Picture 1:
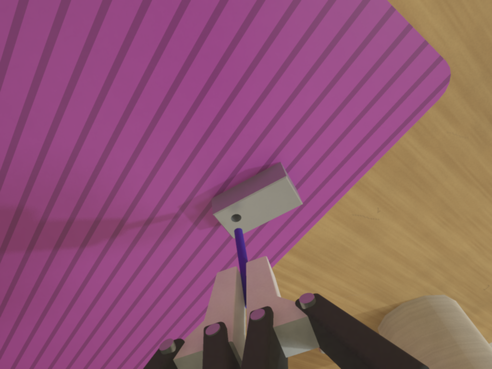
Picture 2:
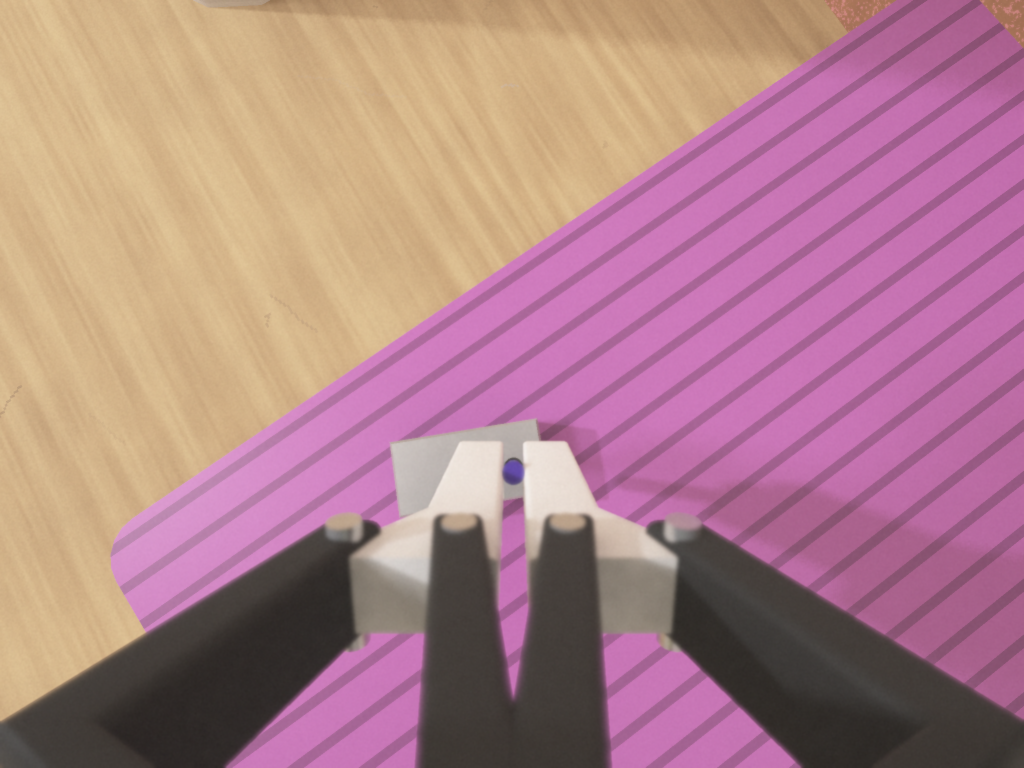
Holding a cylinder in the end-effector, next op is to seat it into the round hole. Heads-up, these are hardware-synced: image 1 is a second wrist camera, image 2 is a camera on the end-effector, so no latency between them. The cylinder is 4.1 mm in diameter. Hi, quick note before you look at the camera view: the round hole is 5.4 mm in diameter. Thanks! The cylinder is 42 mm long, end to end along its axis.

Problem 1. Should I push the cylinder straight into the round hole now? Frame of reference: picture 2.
Yes. It's lined up and straight, so guide it straight in.
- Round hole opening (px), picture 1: (236, 218)
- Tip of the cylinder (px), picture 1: (238, 231)
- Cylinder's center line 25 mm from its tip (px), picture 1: (244, 271)
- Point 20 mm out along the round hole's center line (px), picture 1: (240, 246)
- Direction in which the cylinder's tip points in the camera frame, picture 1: [-0.13, -0.57, 0.81]
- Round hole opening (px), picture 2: (513, 467)
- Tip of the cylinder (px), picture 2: (513, 468)
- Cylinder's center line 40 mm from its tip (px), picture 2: (513, 472)
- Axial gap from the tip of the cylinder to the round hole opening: 1.0 cm
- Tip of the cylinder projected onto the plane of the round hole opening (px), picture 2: (513, 467)
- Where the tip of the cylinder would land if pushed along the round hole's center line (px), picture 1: (236, 218)
